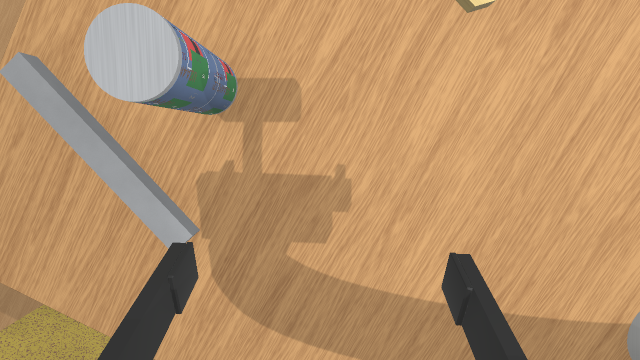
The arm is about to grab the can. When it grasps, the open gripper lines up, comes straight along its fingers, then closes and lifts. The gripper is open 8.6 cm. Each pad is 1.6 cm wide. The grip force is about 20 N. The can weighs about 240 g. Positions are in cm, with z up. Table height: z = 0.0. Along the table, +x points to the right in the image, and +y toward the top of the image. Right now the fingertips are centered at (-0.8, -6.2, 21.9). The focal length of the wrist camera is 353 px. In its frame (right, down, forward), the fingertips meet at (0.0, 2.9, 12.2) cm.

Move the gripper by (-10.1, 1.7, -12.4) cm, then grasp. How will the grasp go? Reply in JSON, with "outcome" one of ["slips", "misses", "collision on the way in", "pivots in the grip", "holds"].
{"outcome": "misses"}

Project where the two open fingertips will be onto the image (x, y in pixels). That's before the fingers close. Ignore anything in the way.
(115, 172) and (239, 177)
